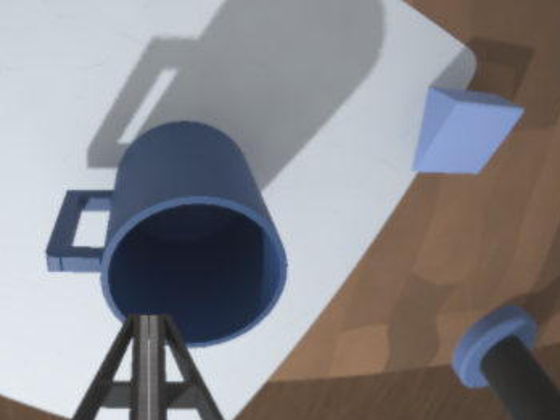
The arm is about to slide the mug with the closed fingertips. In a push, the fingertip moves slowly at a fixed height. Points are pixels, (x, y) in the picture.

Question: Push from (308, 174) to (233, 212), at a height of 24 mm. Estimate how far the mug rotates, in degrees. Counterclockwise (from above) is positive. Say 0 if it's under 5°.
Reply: -19
